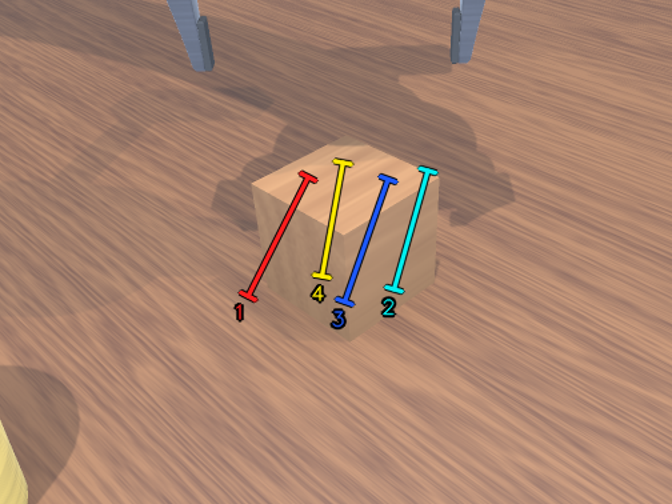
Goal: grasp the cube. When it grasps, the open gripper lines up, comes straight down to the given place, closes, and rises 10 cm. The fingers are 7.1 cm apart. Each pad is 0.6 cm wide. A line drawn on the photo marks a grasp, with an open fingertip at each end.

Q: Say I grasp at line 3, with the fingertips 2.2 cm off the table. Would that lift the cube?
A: Yes
